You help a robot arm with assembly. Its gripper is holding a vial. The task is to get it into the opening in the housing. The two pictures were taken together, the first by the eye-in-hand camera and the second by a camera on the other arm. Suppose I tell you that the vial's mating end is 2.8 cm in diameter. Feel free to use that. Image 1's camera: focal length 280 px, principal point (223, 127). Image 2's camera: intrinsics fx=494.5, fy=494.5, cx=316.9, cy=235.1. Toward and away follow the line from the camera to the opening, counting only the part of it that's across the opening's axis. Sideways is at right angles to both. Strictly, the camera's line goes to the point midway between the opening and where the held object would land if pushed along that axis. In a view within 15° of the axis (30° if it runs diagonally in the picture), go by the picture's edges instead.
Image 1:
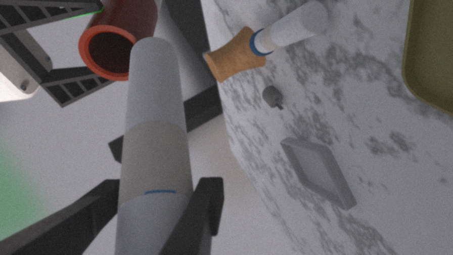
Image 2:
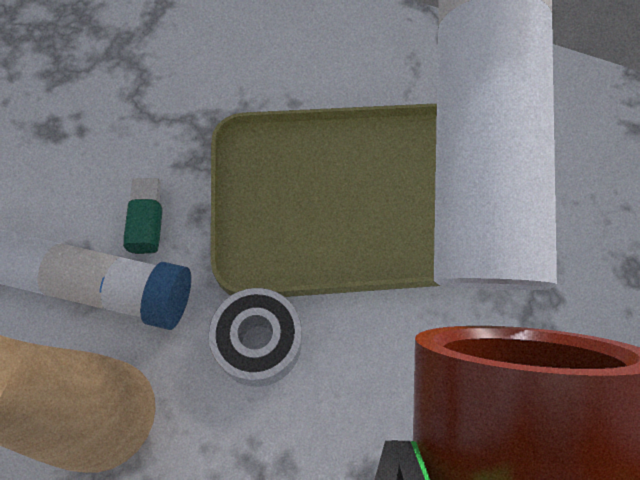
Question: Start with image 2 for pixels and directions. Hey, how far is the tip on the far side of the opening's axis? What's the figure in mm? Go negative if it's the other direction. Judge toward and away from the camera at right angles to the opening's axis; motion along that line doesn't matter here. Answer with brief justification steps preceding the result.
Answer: Image 2: tip at (492, 286), opening at (529, 344)
Image 1: tip at (154, 56), opening at (113, 55)
Let g be the gap along the axis, d the offset away from image 2's camera, and s the offset to the right in image 2
s ≈ -7.3 mm
In image 2 it looks 13.0 mm out along the axis: 0.98 g + 0.18 d + 0.01 s = 13.0
In image 1 it looks 21.6 mm across the axis (right is positive): 0.91 d + 0.42 s = 21.6
Solving: g = 8.4 mm, d = 27.1 mm
=> +27.1

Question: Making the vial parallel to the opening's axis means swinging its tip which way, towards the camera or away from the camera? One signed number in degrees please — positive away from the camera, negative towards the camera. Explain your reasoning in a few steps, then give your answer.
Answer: If it were straight, the vial would be seen about 85° from end-on
It's seen about 93° from end-on
Its tail end leans 93 - 85 = 8° away from the camera, so its tip points towards the camera
=> +8

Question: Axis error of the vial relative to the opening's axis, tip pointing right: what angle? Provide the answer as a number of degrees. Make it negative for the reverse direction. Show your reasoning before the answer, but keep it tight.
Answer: Tip at (492, 286)
50 mm back along its center line: (493, 91)
If it were straight, that would be at (497, 81)
The difference has a component of 4.7 px left
At about 4.26 px/mm, that's 4.7 / 4.26 = 1.1 mm
Its tail end leans asin(1.1 / 50) = 1° that way, so its tip points right
=> +1

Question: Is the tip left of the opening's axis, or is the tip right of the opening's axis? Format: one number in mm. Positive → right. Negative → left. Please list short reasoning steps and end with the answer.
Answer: Tip at (492, 286), opening at (529, 344)
Gap along the axis ≈ 8.2 mm
Pushed straight in, it lands at (492, 320)
Its miss has a component of 36.7 px left
Scale that way ≈ 5.03 px/mm
Offset = 36.7 / 5.03 = 7.3 mm
=> -7.3
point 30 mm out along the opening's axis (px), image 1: (101, 85)
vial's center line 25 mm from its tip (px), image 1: (155, 82)
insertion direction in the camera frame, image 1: [-0.04, -0.74, 0.67]
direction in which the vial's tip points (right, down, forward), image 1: [-0.18, -0.73, 0.66]
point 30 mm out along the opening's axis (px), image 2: (532, 183)
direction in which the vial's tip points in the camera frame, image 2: [-0.05, 0.99, -0.15]
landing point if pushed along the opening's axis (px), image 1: (156, 49)
